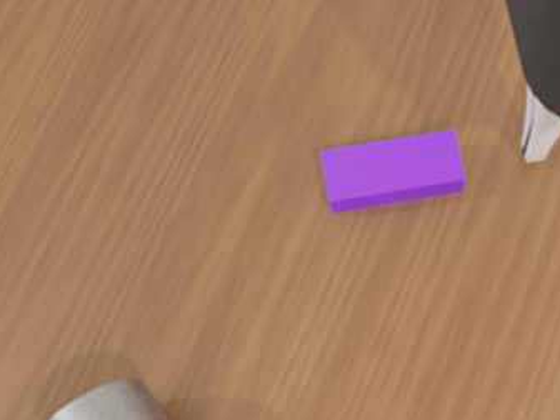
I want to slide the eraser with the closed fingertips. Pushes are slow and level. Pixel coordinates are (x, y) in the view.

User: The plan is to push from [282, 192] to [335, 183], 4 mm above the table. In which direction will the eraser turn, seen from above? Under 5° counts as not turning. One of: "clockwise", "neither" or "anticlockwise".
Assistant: neither
